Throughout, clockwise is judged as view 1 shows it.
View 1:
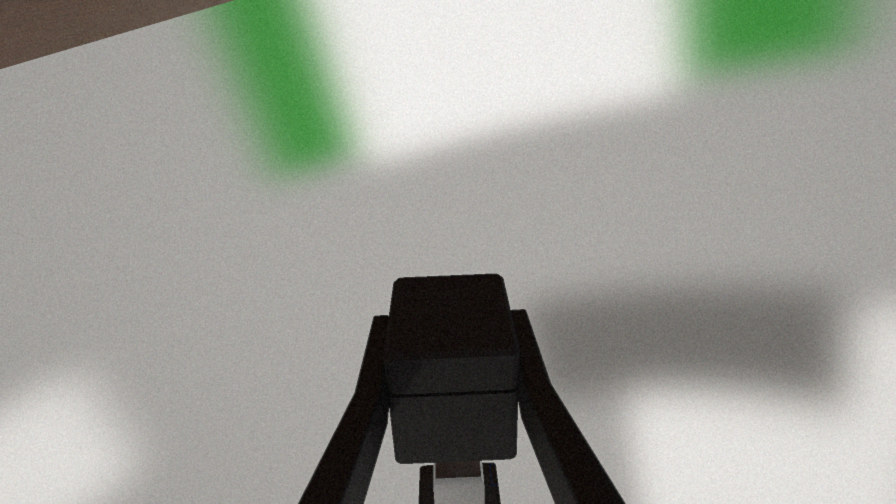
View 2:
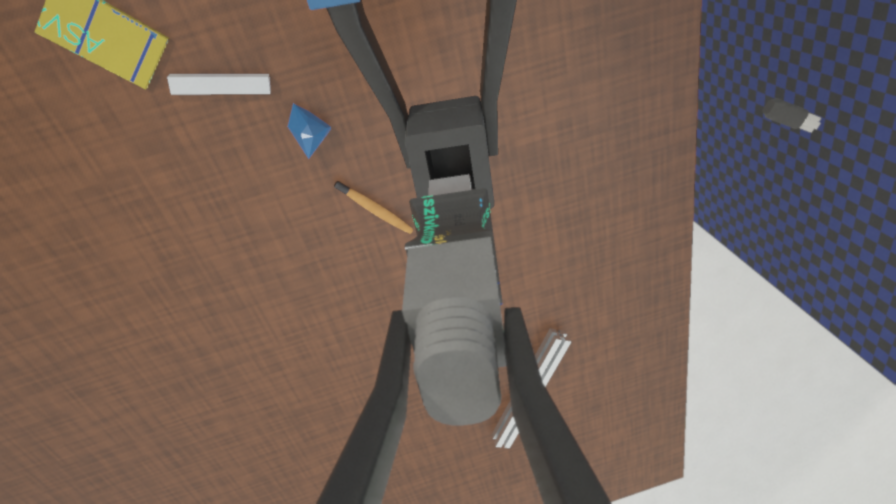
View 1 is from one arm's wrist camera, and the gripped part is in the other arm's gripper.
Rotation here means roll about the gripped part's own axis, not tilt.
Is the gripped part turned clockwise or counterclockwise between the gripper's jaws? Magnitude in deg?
7.5° clockwise
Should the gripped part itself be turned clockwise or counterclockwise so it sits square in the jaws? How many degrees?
7.5° counterclockwise
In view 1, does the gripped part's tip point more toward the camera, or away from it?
Toward
